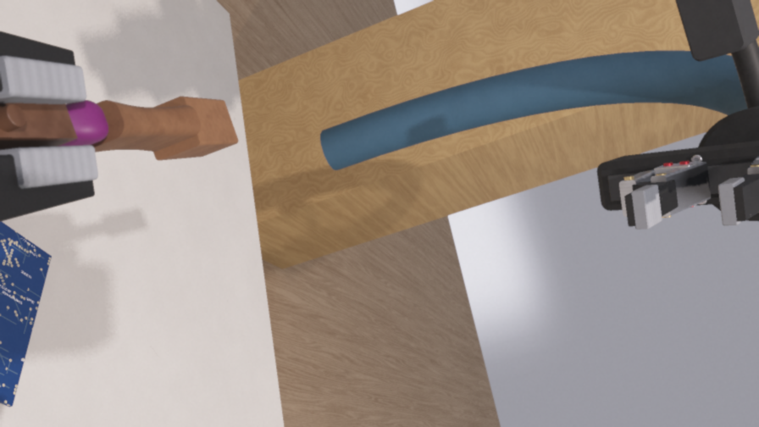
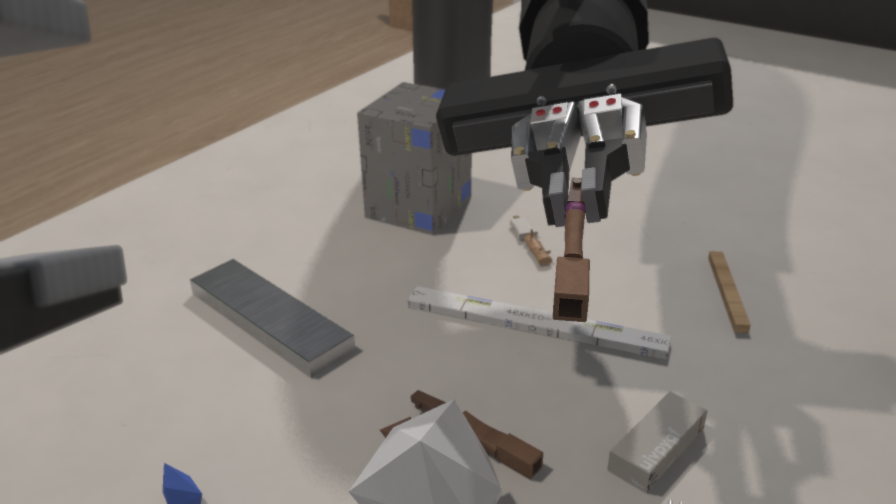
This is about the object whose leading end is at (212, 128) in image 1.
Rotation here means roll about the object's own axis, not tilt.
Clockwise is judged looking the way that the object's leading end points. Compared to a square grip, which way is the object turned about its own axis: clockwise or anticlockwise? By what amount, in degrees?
Anticlockwise, 13°
